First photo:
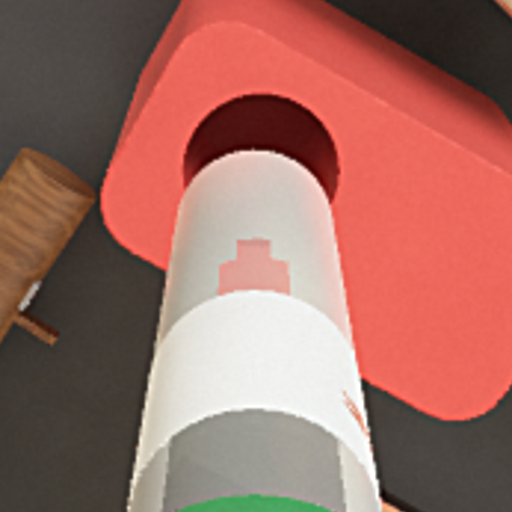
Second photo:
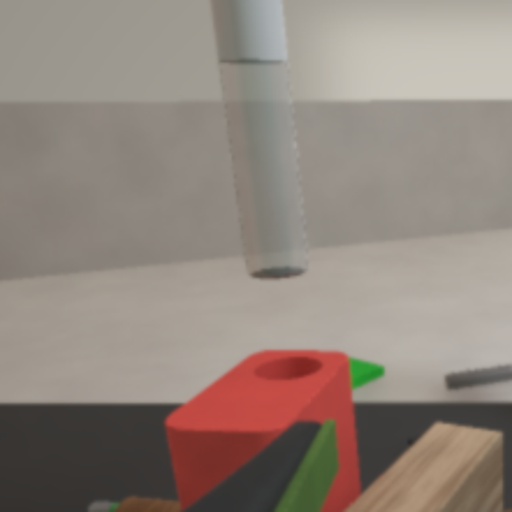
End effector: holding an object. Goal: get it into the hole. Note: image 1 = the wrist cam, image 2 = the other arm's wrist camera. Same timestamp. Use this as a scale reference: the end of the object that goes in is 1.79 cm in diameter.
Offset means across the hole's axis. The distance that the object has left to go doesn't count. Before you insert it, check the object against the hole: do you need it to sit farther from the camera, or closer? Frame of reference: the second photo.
Closer
